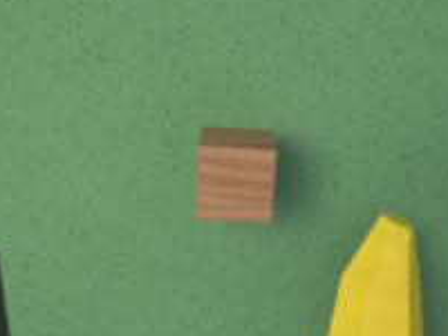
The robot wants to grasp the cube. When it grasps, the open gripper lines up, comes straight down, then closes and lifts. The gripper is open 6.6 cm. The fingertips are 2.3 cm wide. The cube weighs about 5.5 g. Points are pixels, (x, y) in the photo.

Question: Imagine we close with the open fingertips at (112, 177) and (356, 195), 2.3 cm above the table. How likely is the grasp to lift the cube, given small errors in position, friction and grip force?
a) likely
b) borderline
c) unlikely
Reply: c
